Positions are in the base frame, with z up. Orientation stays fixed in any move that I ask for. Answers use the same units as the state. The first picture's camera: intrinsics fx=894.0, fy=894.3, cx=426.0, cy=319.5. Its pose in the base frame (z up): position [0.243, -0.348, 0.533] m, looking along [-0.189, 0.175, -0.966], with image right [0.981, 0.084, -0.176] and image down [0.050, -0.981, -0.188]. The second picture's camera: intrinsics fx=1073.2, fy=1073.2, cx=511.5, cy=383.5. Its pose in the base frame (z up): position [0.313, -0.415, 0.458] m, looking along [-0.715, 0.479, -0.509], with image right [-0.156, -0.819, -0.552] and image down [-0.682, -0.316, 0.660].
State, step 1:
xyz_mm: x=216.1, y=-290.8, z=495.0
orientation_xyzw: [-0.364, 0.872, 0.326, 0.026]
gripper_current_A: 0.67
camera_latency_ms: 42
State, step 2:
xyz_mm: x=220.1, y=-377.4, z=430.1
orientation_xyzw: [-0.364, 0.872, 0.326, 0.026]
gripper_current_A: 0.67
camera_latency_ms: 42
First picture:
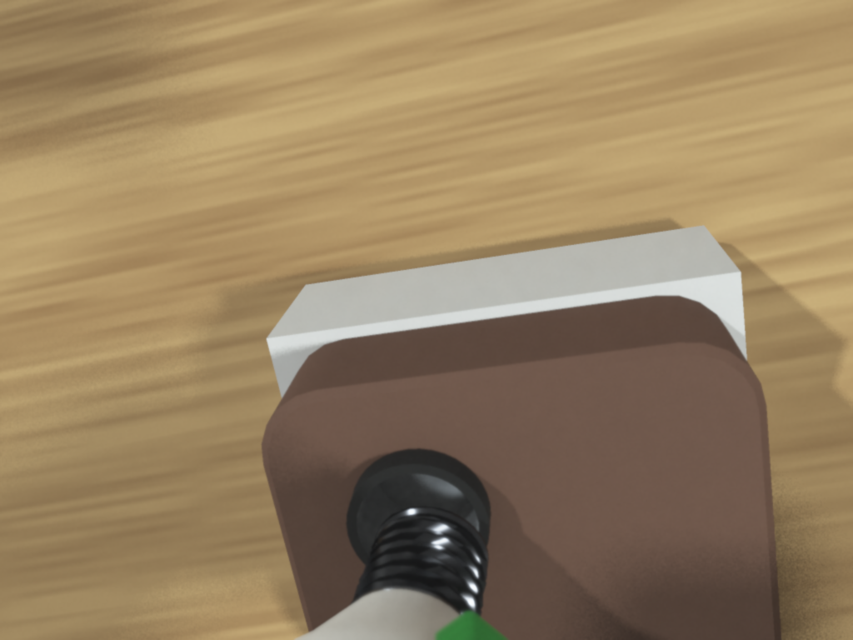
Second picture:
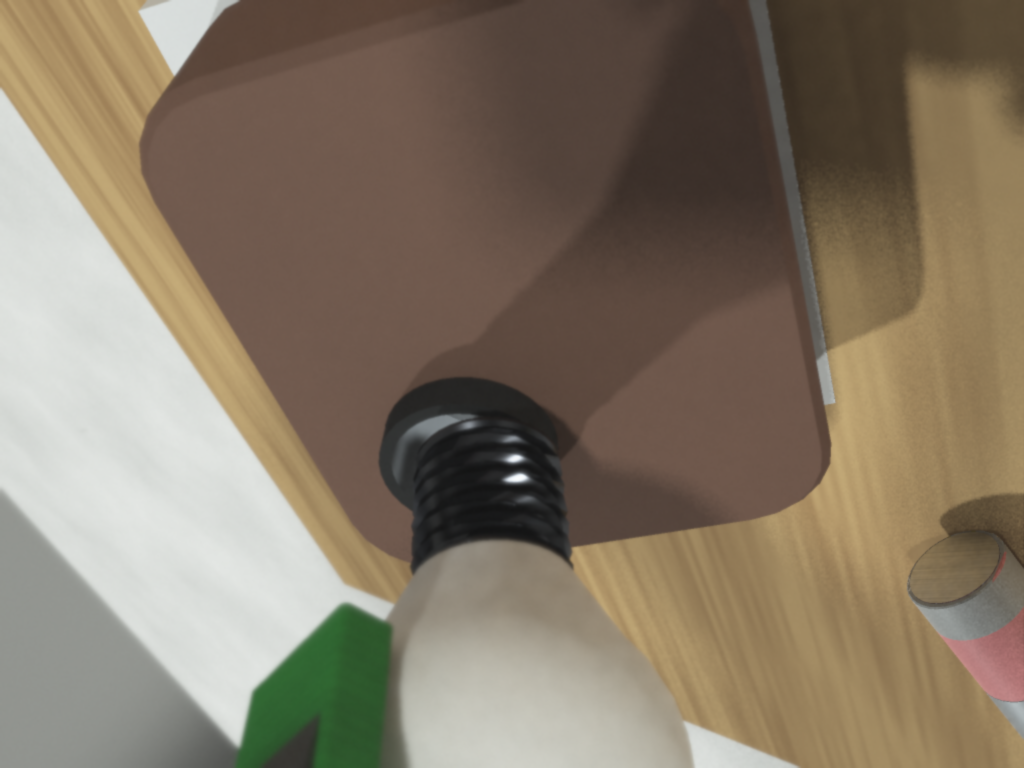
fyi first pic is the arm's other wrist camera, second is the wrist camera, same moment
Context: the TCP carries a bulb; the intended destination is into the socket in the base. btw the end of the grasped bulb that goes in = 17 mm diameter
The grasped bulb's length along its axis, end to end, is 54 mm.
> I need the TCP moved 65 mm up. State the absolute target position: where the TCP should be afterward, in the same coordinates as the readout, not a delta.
x=220.1, y=-377.4, z=495.1

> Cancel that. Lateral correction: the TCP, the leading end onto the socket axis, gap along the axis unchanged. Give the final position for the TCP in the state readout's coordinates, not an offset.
x=217.9, y=-375.1, z=431.7

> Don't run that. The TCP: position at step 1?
x=216.1, y=-290.8, z=495.0
